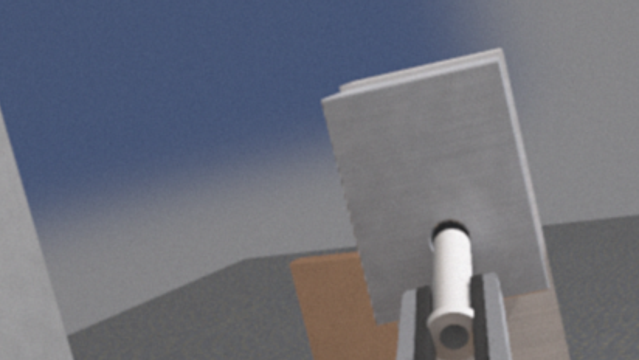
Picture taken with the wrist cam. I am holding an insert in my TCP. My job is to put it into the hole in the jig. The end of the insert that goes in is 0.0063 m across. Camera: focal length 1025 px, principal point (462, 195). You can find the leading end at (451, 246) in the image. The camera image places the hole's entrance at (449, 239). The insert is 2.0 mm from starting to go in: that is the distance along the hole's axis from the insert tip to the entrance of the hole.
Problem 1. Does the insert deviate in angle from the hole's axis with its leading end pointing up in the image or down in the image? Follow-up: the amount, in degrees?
up, 15°
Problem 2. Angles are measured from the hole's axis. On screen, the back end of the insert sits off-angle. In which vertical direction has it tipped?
Down
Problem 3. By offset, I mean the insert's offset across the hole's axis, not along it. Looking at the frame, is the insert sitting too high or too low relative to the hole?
Too low
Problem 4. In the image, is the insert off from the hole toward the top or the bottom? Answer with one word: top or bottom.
bottom
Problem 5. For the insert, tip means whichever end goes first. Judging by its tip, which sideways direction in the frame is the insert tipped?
Left
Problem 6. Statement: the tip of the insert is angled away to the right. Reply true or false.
false
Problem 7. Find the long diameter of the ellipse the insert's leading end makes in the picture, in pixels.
36 px
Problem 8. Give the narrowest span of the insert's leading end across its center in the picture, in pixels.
32 px
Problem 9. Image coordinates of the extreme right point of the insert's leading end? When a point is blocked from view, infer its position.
(469, 245)
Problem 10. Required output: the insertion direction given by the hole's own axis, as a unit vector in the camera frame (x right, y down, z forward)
[0.03, -0.15, 0.99]
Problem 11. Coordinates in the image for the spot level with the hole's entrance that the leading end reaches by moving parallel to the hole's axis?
(451, 243)
